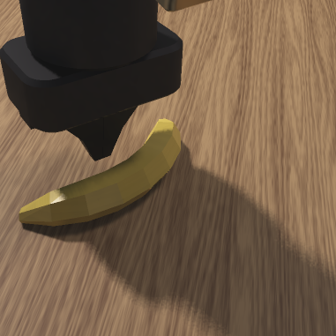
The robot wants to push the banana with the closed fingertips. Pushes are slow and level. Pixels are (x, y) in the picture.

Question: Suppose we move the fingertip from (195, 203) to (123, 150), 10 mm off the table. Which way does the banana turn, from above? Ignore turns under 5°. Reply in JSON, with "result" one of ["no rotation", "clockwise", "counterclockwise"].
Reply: {"result": "counterclockwise"}
